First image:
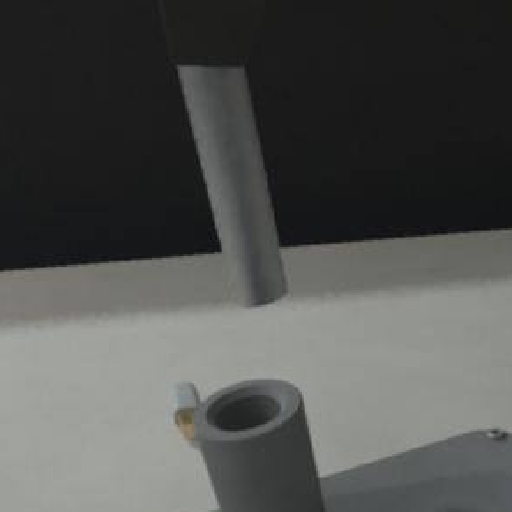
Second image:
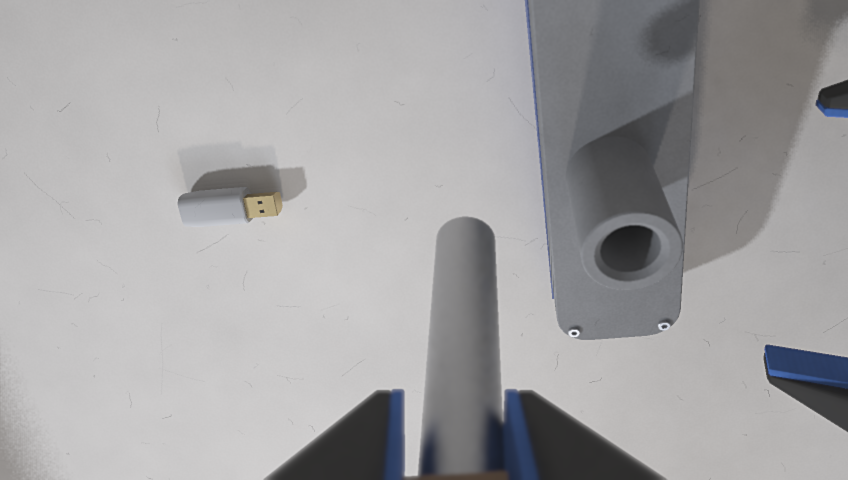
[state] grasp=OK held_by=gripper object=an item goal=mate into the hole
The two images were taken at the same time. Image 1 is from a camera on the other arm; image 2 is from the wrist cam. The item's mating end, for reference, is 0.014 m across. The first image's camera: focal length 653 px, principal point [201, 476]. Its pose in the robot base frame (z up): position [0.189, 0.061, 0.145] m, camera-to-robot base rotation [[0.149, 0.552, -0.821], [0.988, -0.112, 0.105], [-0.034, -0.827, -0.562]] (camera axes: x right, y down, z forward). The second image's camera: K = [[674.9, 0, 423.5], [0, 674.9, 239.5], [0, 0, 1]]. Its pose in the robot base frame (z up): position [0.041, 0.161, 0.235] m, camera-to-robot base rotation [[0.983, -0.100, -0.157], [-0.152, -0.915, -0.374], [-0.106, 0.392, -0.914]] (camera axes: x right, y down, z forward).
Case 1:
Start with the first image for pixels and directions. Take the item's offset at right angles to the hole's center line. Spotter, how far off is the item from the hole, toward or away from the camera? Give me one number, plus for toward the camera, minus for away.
-41 mm

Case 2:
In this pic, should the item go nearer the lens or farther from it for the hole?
Nearer

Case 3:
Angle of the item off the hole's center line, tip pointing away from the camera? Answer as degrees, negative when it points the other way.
0

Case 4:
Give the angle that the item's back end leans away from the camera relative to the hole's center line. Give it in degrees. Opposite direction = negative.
0
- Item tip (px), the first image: [261, 295]
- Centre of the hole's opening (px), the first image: [246, 407]
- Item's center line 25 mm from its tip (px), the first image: [239, 197]
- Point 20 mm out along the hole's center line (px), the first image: [224, 323]
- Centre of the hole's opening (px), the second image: [631, 253]
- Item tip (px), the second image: [465, 240]
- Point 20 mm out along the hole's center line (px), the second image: [647, 306]
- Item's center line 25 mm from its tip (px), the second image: [464, 312]
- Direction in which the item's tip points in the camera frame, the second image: [0.06, -0.59, 0.80]
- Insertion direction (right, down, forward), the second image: [0.07, -0.59, 0.80]
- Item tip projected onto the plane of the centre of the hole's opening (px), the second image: [466, 222]
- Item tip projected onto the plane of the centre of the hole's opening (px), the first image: [267, 322]

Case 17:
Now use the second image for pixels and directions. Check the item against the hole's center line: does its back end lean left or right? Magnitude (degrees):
0°
